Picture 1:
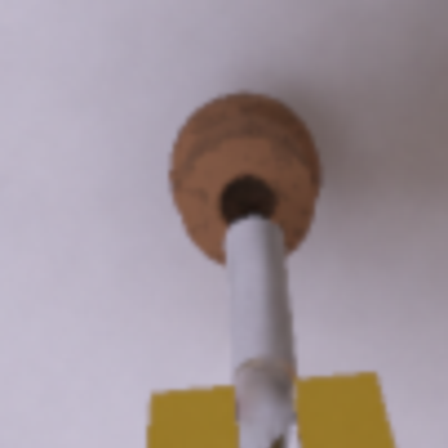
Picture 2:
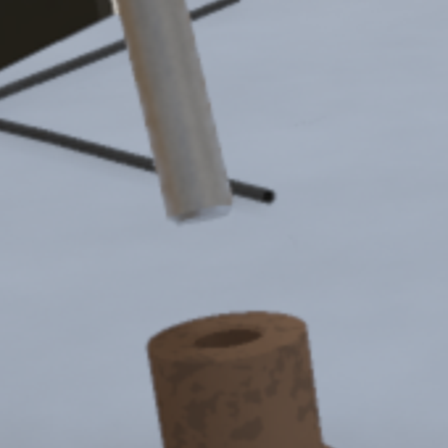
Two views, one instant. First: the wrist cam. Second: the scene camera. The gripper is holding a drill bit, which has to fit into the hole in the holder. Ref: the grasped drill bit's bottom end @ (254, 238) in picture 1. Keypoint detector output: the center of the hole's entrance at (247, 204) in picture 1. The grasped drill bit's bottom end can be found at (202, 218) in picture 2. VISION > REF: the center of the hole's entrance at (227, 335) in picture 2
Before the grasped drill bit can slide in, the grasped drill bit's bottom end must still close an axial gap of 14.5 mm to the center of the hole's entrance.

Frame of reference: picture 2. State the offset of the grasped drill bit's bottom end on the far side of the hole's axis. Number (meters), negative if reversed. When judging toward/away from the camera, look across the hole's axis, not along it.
0.0011
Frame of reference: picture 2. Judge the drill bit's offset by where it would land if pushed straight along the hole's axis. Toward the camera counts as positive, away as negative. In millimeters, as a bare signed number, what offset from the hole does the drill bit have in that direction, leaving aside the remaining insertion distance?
-1.1
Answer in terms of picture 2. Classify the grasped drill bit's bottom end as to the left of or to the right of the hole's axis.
left
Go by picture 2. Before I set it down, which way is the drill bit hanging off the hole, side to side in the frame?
Left
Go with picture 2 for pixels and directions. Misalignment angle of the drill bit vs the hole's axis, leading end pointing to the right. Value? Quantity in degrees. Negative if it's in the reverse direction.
4.6
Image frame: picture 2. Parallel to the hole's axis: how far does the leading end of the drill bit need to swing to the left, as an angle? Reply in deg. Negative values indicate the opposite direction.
4.6
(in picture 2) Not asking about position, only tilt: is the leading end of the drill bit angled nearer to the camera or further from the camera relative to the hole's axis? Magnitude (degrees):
19.8 deg nearer
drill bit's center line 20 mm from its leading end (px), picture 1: (261, 332)
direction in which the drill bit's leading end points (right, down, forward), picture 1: [-0.10, -0.54, 0.84]
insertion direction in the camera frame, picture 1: [-0.09, -0.21, 0.97]
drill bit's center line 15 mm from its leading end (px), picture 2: (173, 95)
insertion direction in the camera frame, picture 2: [0.06, 0.93, 0.37]
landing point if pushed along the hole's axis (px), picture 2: (220, 334)
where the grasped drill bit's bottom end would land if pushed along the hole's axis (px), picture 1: (252, 212)
